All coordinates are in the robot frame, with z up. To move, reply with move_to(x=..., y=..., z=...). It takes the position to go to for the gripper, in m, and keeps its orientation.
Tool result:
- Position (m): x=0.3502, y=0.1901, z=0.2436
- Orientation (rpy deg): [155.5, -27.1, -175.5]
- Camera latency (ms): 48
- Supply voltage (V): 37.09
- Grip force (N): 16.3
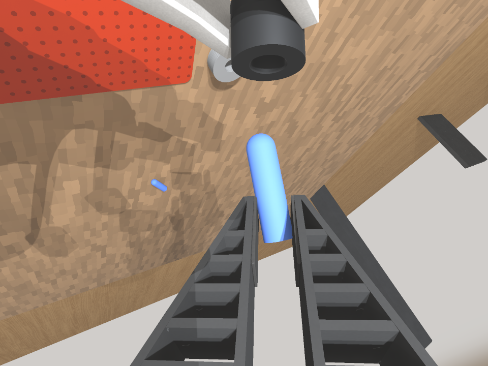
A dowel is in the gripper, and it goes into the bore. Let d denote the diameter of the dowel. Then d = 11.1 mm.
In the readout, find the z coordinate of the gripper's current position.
0.2436
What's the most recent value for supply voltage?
37.09 V
